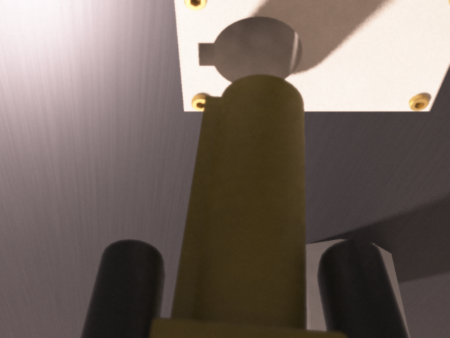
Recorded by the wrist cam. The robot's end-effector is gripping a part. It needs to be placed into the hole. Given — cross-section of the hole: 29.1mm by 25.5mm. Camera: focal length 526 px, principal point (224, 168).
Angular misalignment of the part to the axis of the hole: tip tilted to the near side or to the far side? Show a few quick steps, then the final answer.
Tip at (261, 107)
50 mm back along its center line: (251, 271)
If it were straight, that would be at (271, 275)
The difference has a component of 3.6 px to the near side
At about 2.15 px/mm, that's 3.6 / 2.15 = 1.7 mm
Its back end leans asin(1.7 / 50) = 2° that way, so its tip points to the far side
Final answer: Far side
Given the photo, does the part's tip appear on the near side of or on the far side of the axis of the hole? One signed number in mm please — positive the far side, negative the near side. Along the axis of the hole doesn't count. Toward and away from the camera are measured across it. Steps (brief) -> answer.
Tip at (261, 107), hole at (256, 54)
Gap along the axis ≈ 14.9 mm
Pushed straight in, it lands at (259, 70)
Its miss has a component of 15.5 px to the far side
Scale that way ≈ 2.71 px/mm
Offset = 15.5 / 2.71 = 5.7 mm
Final answer: 5.7
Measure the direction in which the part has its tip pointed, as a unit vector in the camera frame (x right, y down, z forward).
[0.09, -0.77, 0.63]
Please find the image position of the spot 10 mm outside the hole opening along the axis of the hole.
(258, 79)
